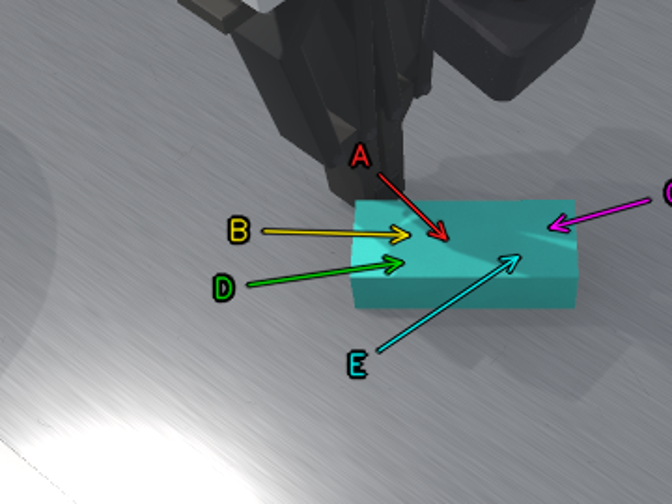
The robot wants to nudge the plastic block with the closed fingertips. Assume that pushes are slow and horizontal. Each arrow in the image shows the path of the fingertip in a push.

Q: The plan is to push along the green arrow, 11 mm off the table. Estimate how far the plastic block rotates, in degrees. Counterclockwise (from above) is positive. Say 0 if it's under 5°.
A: 0
